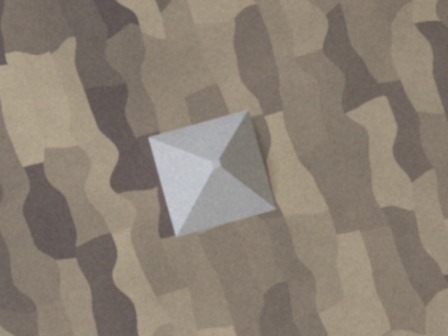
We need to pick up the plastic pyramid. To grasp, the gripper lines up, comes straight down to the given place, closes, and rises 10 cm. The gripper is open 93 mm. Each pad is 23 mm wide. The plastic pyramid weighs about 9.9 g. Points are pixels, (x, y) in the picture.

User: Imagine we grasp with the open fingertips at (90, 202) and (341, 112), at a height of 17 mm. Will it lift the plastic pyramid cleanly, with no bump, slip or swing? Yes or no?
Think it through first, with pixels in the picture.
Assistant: Way in: clear.
The fingers overlap it by 2 mm from their tips.
They meet a corner or a slope.
That's too steep for friction to hold.
Answer: No
